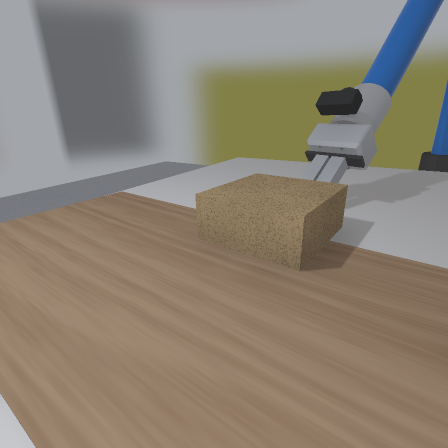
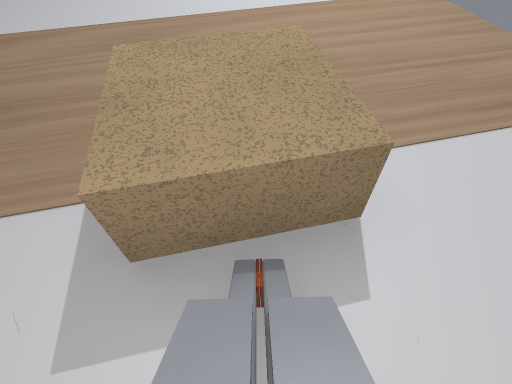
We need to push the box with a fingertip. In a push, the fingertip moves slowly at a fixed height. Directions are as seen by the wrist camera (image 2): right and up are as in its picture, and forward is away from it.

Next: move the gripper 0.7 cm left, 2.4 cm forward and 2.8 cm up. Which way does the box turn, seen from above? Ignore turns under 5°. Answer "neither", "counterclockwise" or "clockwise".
neither

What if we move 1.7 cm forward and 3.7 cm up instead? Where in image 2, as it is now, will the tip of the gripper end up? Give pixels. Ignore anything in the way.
(258, 189)

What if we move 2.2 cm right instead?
(306, 267)

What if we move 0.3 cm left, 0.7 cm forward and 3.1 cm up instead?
(253, 201)
